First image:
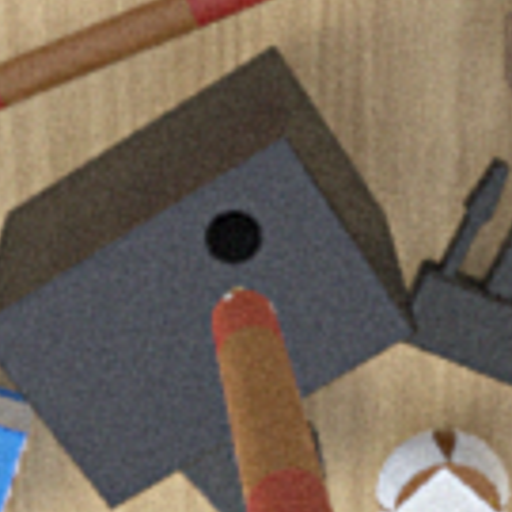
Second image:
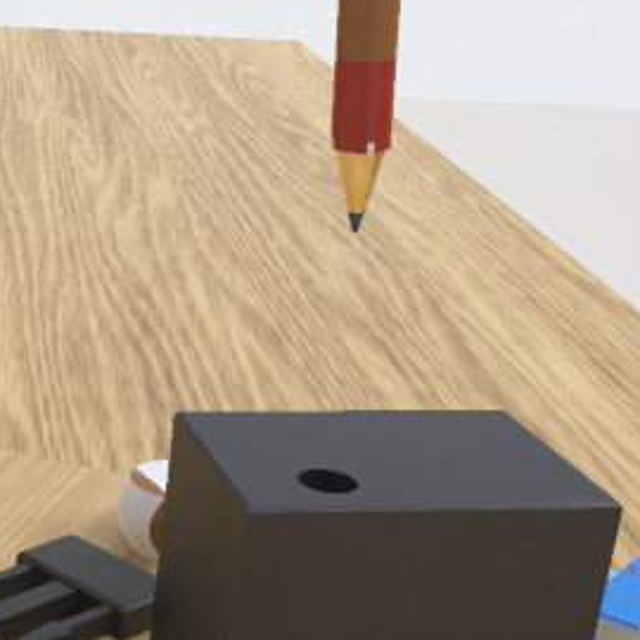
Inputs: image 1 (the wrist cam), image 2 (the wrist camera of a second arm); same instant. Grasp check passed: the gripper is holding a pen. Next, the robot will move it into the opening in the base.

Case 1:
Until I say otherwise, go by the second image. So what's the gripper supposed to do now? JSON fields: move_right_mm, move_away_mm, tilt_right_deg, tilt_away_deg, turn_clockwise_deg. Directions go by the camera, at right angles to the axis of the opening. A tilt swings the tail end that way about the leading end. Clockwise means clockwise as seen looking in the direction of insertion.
{"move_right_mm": 1.5, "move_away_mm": 11.7, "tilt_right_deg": 4, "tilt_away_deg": 4, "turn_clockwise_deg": 0}
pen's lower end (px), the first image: [236, 287]
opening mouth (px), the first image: [233, 237]
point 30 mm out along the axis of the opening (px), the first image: [236, 307]
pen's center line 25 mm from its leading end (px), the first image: [250, 349]
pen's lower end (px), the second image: [354, 231]
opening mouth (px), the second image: [327, 481]
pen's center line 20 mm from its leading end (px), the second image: [362, 108]
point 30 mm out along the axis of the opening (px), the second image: [351, 320]
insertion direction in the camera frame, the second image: [-0.05, 0.93, 0.36]
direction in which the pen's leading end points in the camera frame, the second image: [0.05, 0.92, 0.40]
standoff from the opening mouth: 48 mm
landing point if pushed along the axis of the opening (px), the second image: [315, 505]
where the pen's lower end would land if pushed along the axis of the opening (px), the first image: [231, 175]
